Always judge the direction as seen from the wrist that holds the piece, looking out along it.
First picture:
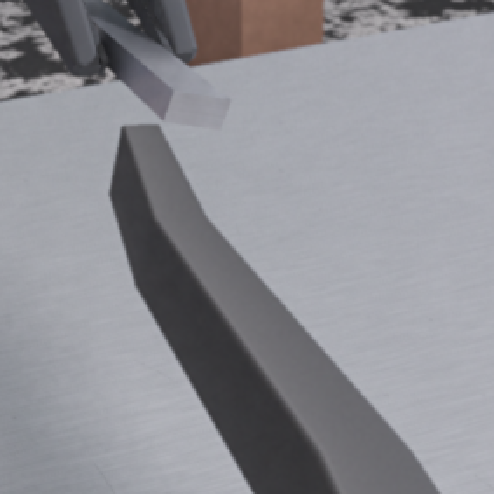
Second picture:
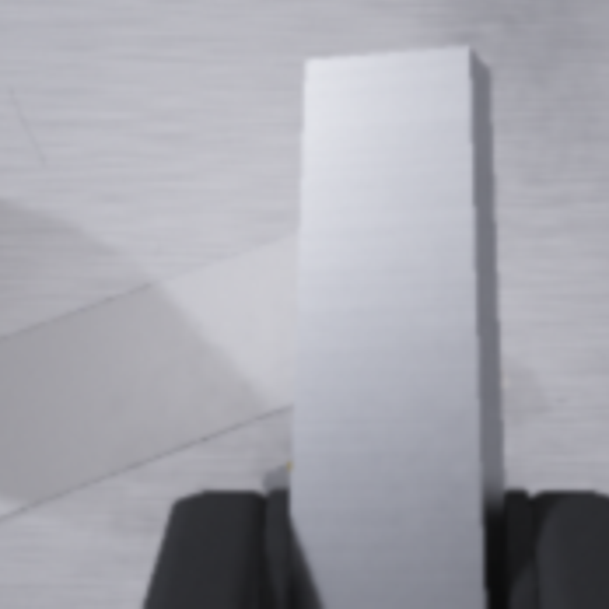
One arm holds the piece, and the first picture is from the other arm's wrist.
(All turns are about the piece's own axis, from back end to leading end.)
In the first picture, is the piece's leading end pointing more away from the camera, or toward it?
Toward

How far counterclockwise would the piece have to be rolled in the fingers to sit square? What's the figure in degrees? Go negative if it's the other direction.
-17
